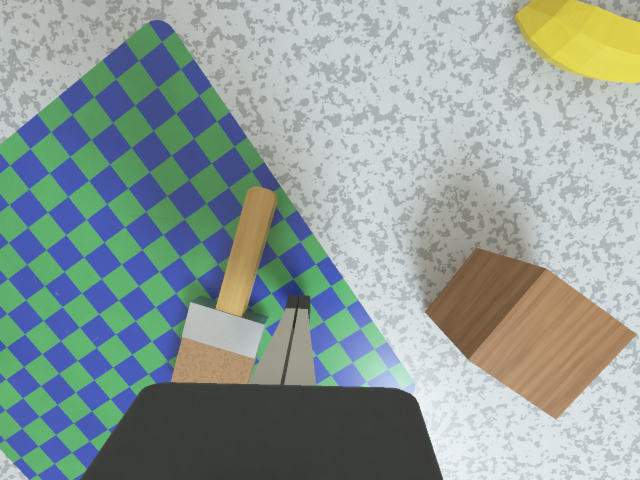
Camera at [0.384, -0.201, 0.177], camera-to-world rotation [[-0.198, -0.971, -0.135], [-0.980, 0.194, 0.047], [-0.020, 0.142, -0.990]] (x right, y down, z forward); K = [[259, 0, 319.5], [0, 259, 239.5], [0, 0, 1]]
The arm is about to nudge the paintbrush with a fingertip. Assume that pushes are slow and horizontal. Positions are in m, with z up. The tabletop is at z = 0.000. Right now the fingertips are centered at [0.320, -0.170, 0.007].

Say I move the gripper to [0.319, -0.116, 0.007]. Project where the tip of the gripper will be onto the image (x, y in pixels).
[224, 318]

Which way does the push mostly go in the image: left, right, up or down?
left

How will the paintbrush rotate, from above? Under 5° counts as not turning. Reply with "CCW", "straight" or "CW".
straight

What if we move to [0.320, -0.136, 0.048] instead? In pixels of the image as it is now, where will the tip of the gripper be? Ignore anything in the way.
[230, 343]

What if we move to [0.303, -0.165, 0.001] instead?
[297, 323]

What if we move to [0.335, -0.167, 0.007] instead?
[291, 283]

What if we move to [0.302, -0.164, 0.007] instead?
[295, 329]
